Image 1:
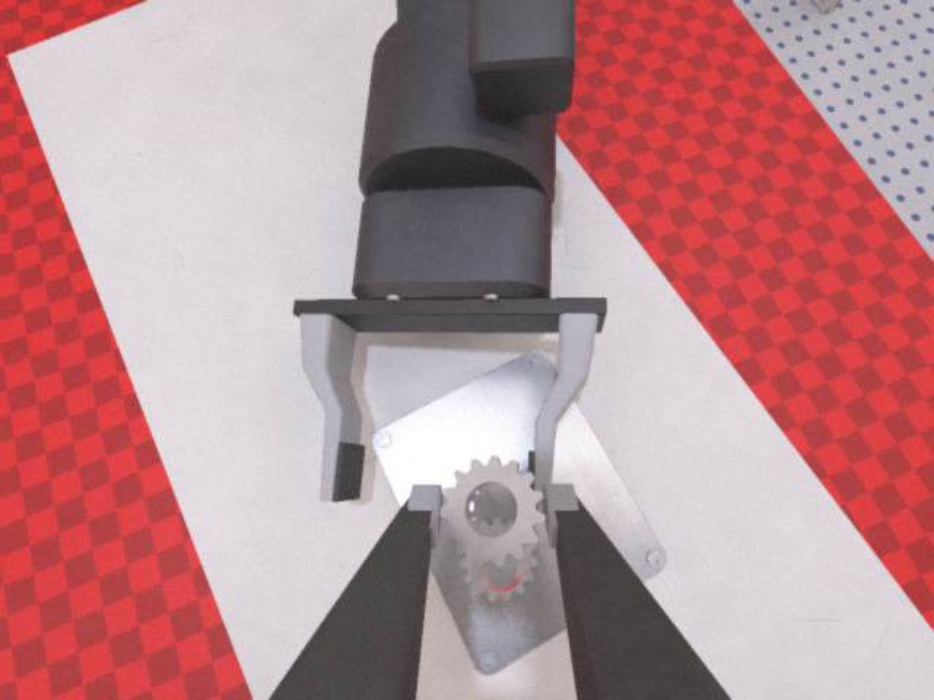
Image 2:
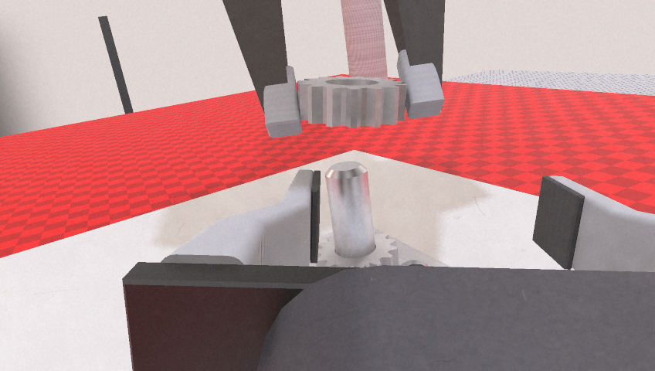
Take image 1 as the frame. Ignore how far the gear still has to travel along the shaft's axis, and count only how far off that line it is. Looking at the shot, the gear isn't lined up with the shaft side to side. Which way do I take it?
Right

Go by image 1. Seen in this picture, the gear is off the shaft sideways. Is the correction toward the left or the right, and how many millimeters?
Toward the right, 2.2 mm

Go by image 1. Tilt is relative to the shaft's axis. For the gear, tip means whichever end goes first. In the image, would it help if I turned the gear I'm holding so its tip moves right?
No

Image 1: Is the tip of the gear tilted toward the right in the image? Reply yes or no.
yes

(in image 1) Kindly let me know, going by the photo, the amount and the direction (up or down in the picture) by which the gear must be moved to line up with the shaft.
Down, 17.6 mm

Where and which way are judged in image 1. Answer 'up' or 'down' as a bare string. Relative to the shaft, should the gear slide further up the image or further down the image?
down

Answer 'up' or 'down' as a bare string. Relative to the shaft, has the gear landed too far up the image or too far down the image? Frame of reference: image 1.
up
